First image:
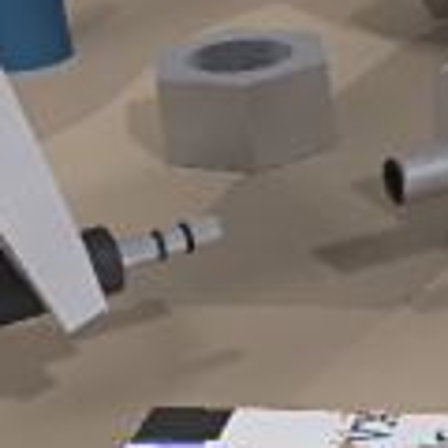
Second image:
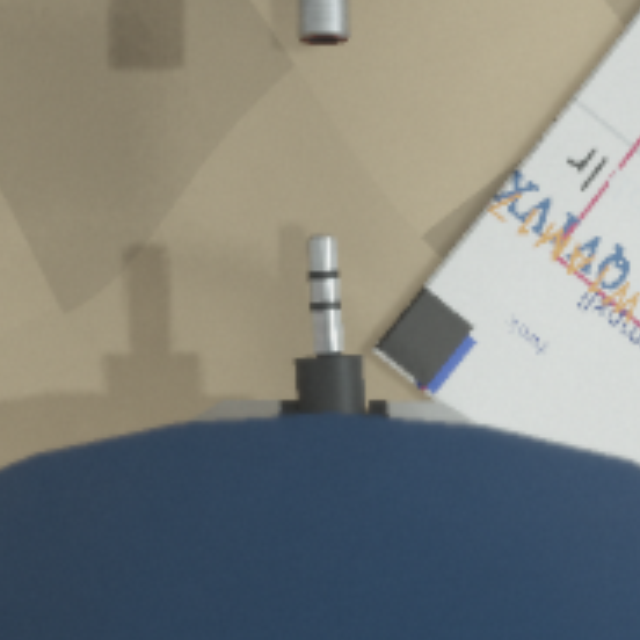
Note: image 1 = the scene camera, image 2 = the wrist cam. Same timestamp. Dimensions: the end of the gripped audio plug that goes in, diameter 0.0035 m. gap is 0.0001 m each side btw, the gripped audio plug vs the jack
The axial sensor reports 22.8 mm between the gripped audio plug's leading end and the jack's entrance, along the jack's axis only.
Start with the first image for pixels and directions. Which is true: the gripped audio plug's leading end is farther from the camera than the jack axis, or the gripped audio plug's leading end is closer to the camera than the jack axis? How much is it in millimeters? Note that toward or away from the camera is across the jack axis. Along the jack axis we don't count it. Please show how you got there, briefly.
The first image: tip at [219, 227], jack at [394, 181]
The second image: tip at [320, 234], jack at [324, 40]
Let g be the gap along the axis, d the offset away from the first image's camera, and s the offset downward in the first image
s ≈ 0.1 mm
In the first image it looks 21.0 mm out along the axis: 0.91 g + 0.42 d = 21.0
In the second image it looks -0.7 mm across the axis (right is positive): -0.92 d + 0.39 s = -0.7
Solving: g = 22.7 mm, d = 0.8 mm
=> 0.8 mm farther
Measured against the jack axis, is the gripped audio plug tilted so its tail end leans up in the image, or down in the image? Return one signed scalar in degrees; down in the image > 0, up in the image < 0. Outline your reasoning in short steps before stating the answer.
Tip at [219, 227]
20 mm back along its center line: [61, 272]
If it were straight, that would be at [57, 269]
The difference has a component of 4.1 px down in the image
At about 9.02 px/mm, that's 4.1 / 9.02 = 0.5 mm
Its tail end leans asin(0.5 / 20) = 1° that way, so its tip points up in the image
=> 1
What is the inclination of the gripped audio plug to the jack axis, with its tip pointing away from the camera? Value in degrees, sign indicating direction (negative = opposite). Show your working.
Tip at [219, 227]
20 mm back along its center line: [61, 272]
If it were straight, that would be at [57, 269]
The difference has a component of 2.1 px closer to the camera
At about 2.4 px/mm, that's 2.1 / 2.4 = 0.9 mm
Its tail end leans asin(0.9 / 20) = 3° that way, so its tip points farther from the camera
=> 3
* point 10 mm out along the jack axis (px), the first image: [320, 201]
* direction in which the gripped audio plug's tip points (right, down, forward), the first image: [0.85, -0.32, 0.42]
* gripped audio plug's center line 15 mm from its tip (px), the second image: [329, 365]
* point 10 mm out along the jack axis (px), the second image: [325, 124]
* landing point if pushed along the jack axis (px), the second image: [318, 40]
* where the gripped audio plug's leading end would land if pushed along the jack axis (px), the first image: [391, 182]
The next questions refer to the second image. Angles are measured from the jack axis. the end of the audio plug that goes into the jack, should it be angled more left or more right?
right
